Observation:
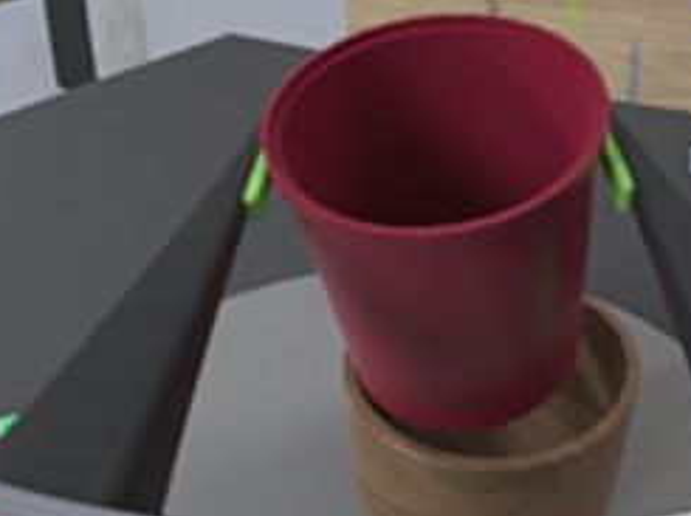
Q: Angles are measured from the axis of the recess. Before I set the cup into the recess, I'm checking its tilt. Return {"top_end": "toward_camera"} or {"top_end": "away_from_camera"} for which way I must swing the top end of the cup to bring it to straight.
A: {"top_end": "away_from_camera"}

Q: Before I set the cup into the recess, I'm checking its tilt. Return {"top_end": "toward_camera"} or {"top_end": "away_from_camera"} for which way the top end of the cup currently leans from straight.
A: {"top_end": "toward_camera"}

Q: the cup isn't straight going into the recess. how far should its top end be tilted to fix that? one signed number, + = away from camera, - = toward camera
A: +16°

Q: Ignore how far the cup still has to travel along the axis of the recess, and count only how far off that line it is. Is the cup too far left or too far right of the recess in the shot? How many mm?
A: Left, 5.6 mm

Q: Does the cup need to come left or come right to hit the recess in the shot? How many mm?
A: Right, 5.6 mm

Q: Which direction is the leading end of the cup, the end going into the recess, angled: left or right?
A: right

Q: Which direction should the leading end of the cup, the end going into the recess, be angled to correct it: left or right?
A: left

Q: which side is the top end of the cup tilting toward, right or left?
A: left
